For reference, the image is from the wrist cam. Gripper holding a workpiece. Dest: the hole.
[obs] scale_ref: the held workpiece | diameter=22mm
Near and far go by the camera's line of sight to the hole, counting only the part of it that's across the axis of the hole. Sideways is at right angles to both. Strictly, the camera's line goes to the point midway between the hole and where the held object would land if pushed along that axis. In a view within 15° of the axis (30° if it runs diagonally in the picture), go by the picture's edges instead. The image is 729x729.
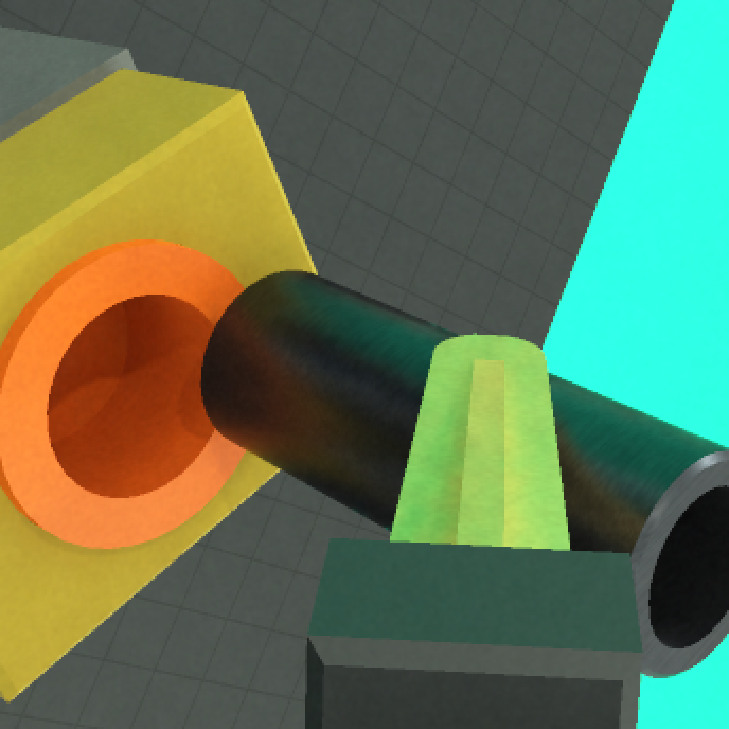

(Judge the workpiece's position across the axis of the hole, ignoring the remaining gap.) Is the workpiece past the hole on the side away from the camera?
Yes
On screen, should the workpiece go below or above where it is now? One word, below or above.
below
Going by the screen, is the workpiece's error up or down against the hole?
The error is up on the screen.
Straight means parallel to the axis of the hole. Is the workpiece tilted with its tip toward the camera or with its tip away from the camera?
It's tilted 3° with its tip toward the camera.
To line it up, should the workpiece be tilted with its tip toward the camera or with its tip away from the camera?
Tilt it 3° with its tip away from the camera.
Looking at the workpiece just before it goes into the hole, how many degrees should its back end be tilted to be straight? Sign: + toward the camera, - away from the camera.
+3°
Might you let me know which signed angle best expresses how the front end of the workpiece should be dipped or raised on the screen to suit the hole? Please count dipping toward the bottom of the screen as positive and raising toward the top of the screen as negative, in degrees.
+3°
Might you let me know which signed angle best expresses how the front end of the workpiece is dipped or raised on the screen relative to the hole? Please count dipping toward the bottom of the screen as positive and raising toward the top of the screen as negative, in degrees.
-3°
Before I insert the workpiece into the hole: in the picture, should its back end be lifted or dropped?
Lifted
